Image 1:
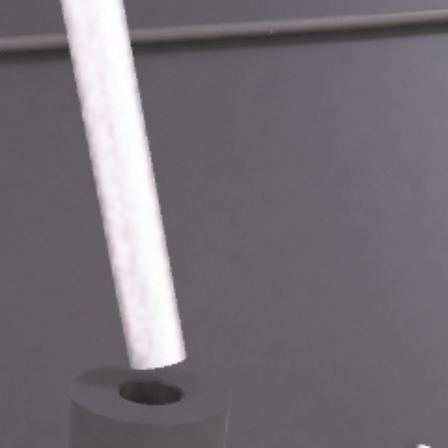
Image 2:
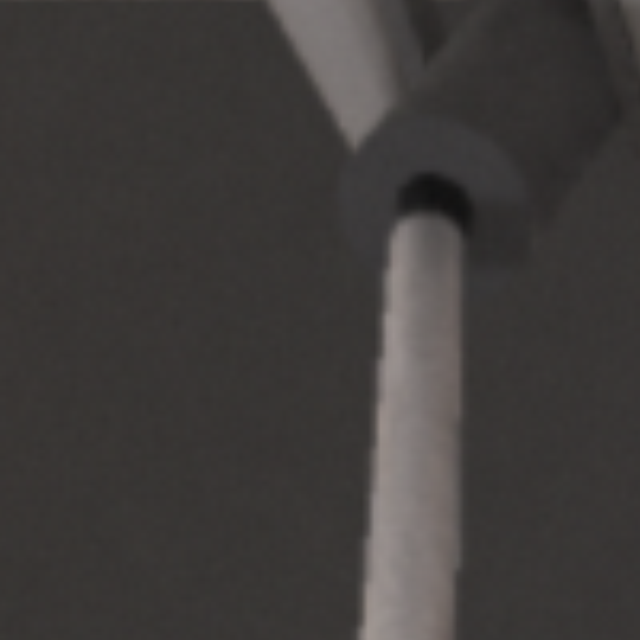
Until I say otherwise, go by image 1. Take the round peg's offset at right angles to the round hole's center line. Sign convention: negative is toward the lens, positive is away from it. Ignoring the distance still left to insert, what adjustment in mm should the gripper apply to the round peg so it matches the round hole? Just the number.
-2

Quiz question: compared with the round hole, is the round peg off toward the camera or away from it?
Away from it

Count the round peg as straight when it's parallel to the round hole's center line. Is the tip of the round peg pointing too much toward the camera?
Yes

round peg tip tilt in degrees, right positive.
14.6

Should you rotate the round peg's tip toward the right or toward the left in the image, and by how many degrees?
Toward the left, 14.6°
